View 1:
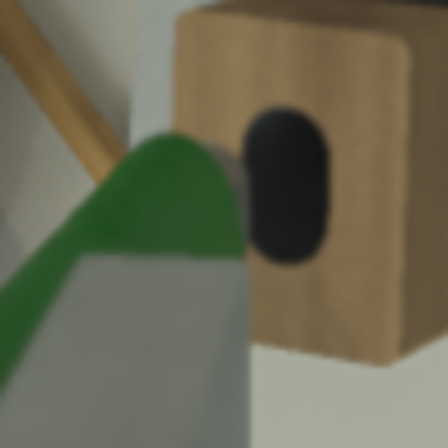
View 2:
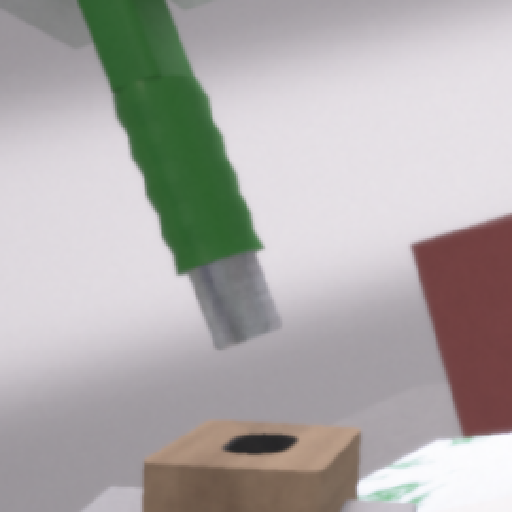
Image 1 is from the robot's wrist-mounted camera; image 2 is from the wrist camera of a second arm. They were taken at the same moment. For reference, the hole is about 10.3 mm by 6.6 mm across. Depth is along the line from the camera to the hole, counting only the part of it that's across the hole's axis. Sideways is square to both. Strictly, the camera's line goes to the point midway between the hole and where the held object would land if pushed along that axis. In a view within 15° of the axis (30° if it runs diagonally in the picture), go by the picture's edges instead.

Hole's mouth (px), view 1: (284, 186)
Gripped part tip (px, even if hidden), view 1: (199, 217)
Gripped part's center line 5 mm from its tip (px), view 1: (182, 239)
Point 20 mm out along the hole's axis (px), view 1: (101, 258)
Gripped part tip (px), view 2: (250, 338)
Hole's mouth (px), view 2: (260, 443)
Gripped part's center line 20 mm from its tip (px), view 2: (186, 167)
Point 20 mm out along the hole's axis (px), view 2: (268, 264)
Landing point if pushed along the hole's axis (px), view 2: (246, 444)
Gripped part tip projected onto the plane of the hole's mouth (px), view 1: (302, 176)
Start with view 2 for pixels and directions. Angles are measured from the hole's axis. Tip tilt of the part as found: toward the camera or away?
As found, the tip is tilted 7° toward the camera.
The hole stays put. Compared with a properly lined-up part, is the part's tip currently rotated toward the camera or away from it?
The tip is rotated 7° toward the camera.
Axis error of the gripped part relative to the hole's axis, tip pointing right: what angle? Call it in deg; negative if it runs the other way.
22
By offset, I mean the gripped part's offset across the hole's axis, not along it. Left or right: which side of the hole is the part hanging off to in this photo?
left
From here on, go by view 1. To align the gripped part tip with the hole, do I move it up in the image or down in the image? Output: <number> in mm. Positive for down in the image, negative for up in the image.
0.1
